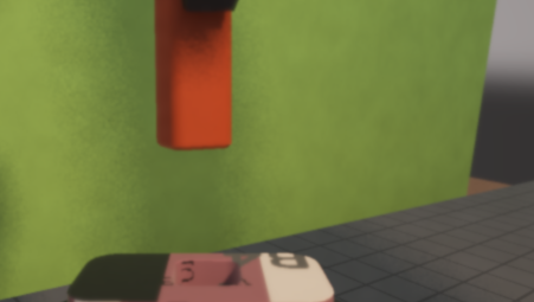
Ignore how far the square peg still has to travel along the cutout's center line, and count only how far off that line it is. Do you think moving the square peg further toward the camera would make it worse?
No
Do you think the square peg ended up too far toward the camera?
No
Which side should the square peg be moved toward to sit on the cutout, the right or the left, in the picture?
right
